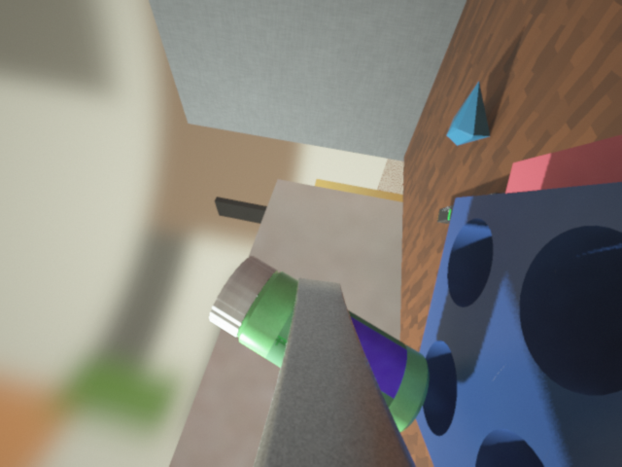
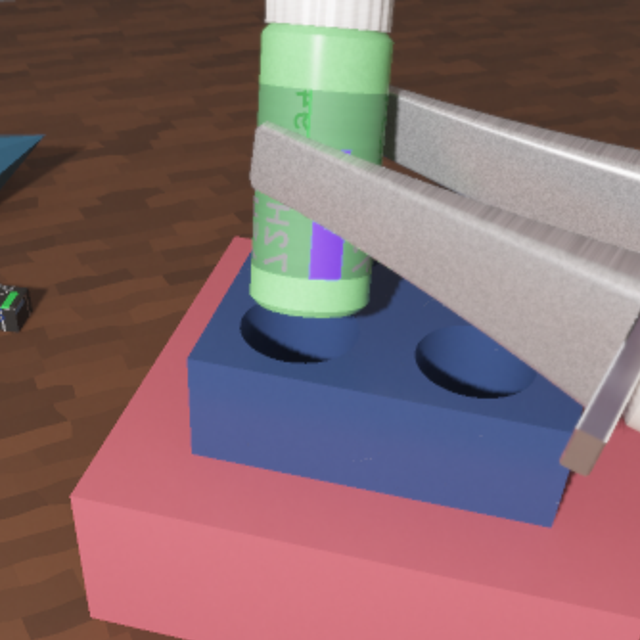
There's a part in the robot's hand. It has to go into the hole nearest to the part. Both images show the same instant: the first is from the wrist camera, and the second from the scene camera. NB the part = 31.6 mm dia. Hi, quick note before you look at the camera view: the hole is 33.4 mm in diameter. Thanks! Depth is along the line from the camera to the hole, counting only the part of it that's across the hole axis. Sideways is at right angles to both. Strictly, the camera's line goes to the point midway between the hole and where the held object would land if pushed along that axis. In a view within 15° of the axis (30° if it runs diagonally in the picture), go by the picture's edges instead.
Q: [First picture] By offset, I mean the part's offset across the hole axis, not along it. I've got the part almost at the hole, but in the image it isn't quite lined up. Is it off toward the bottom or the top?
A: bottom

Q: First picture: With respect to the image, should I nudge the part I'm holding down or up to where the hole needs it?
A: up

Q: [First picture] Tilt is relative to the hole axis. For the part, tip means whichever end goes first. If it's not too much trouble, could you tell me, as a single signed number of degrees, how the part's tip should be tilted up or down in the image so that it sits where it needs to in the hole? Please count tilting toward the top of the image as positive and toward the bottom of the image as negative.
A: +18°

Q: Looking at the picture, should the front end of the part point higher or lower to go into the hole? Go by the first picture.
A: higher

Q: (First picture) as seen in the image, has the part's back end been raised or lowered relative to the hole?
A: it's been raised.
